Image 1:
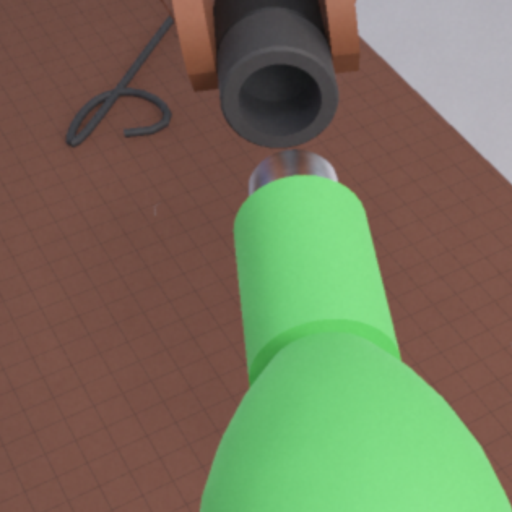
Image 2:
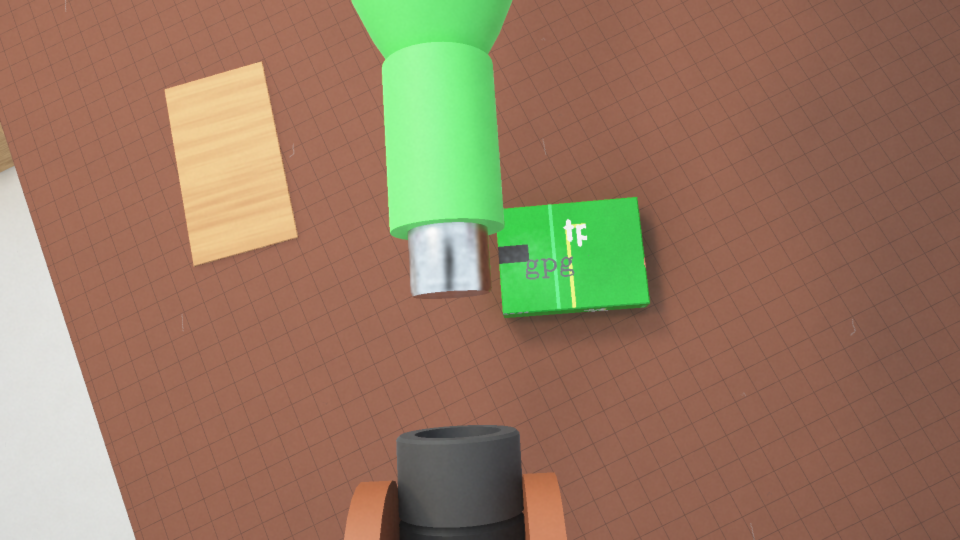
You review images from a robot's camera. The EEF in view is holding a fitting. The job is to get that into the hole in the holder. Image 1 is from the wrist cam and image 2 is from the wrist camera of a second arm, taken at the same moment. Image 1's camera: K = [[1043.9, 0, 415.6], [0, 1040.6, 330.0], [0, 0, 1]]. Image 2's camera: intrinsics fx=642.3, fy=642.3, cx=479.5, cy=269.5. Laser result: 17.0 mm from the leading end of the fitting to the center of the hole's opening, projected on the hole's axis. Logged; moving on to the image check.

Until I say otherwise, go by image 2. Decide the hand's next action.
It's lined up and straight, so push it straight in.
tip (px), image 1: x=292, y=184
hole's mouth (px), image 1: x=280, y=101
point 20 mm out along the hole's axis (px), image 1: x=294, y=196
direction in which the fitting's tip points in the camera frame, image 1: [-0.19, -0.70, 0.69]
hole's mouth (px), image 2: x=457, y=432
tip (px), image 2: x=451, y=294
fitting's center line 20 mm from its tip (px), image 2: x=442, y=143
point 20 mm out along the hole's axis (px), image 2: x=450, y=271
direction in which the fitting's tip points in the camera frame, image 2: [0.07, 0.99, -0.13]
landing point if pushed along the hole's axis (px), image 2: x=458, y=431
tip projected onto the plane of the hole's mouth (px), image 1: x=280, y=104
